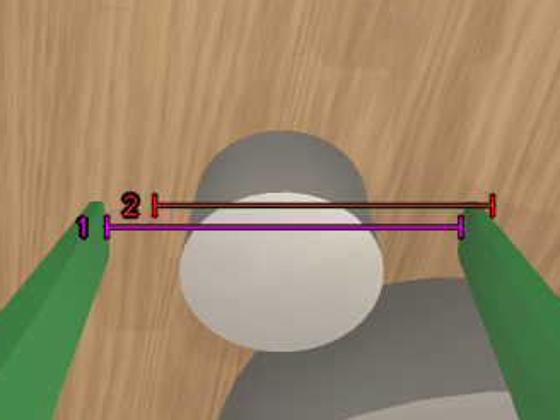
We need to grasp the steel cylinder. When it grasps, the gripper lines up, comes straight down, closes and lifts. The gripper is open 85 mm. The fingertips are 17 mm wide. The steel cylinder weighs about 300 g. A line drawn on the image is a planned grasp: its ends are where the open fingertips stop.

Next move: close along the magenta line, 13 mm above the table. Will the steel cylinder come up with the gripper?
Yes.
